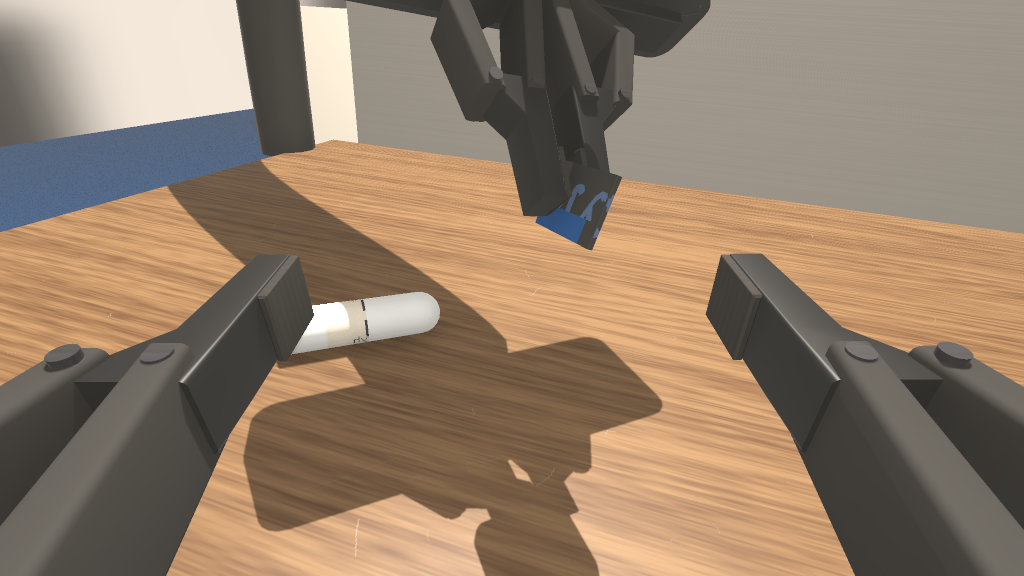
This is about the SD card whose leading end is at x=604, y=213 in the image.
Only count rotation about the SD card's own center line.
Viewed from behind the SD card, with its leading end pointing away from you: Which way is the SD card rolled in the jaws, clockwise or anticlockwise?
anticlockwise
